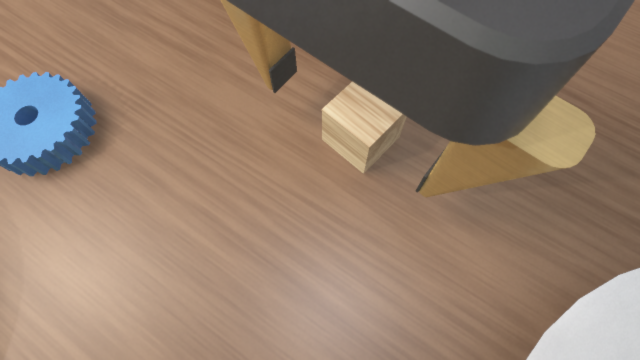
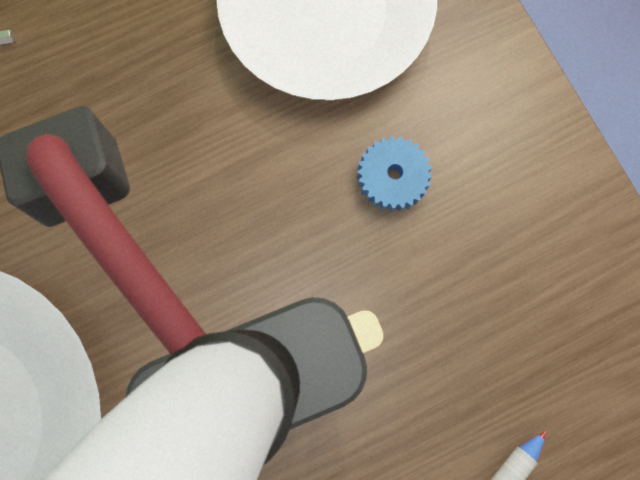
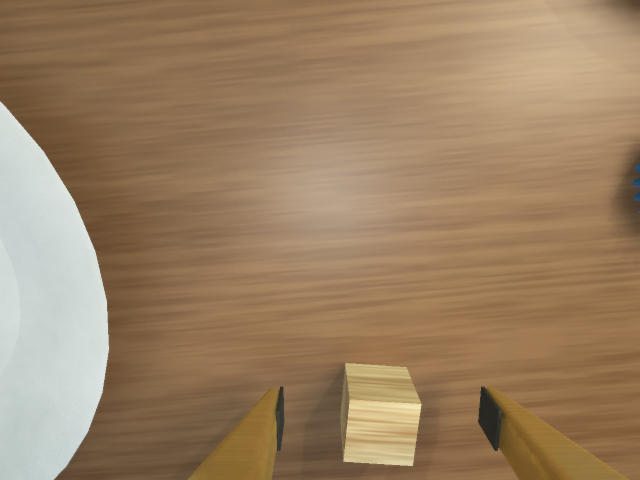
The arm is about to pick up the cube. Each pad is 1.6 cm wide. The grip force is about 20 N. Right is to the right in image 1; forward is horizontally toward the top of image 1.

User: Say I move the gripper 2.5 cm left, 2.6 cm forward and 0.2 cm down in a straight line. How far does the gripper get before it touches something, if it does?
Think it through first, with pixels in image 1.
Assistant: Path of the gripper's tip: (352, 127) to (295, 82)
Height above the table: 2.2 cm to 1.9 cm
After 2.5 cm, a finger hits the cube at (393, 121).
Answer: About 2.5 cm
